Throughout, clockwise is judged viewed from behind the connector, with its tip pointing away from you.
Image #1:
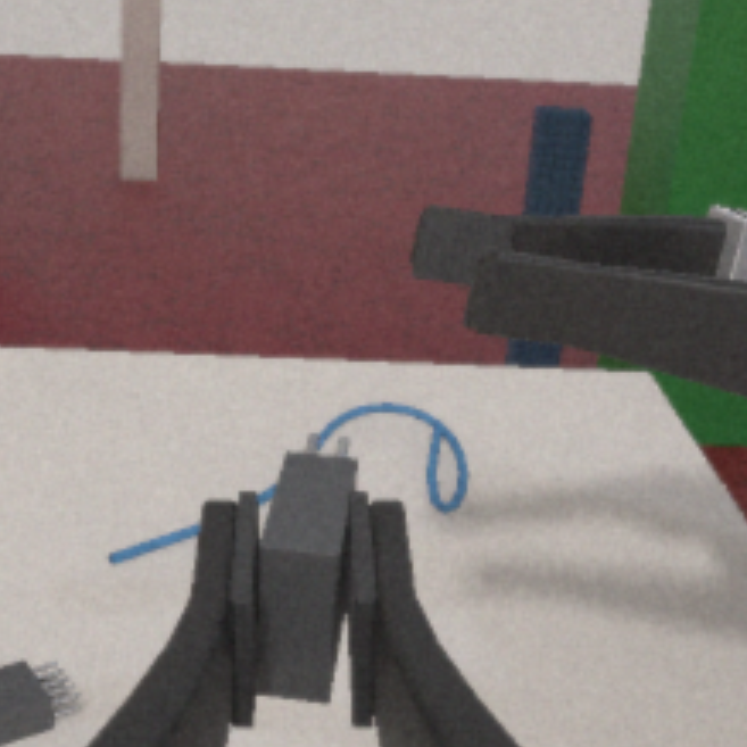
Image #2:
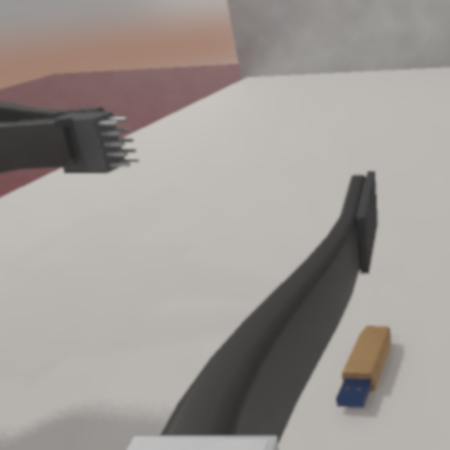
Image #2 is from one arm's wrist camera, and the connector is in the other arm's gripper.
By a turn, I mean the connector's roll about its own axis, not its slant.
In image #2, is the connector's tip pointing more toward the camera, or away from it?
Toward

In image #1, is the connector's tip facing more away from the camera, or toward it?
Away

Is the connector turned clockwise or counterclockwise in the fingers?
Clockwise
